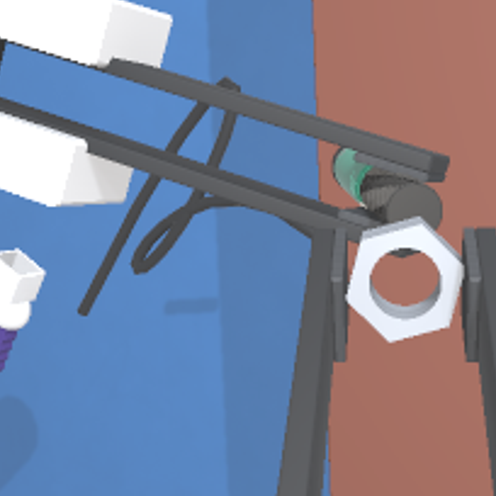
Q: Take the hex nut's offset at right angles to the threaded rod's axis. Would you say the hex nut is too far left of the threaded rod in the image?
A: Yes
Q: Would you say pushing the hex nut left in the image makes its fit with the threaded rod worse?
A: Yes
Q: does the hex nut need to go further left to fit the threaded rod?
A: no
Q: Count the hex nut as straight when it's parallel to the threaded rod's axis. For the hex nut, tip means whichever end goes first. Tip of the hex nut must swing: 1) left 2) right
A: 1
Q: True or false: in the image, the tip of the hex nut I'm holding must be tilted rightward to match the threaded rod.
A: False
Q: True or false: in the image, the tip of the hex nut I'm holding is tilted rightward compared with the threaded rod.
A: True
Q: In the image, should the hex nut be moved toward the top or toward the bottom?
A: Top
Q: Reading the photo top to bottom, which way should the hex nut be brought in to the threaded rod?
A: Toward the top
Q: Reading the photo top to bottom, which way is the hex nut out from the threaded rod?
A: Toward the bottom
